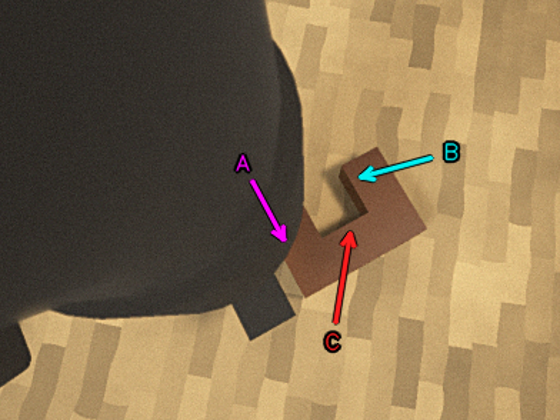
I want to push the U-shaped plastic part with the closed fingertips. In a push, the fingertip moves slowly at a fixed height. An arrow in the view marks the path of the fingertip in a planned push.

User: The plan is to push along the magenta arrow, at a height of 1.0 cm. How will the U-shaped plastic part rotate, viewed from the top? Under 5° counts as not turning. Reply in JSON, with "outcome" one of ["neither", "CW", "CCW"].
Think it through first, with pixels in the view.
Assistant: The push goes from [252, 181] to [283, 239].
In the view, it goes mostly down.
The center of mass is at [343, 228].
The push's line passes left of the center of mass.
Pushing down, left of the center of mass, turns it counterclockwise.
Answer: {"outcome": "CCW"}
